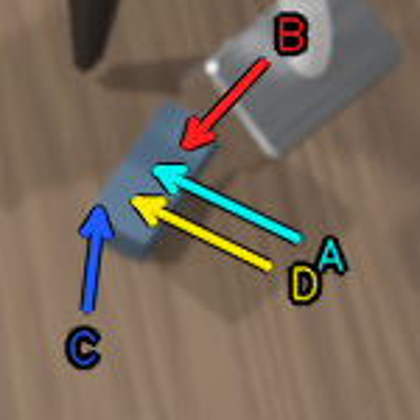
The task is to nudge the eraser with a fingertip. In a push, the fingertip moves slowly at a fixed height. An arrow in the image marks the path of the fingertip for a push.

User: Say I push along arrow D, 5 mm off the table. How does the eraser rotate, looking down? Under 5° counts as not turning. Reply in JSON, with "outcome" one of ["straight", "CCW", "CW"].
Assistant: {"outcome": "CW"}
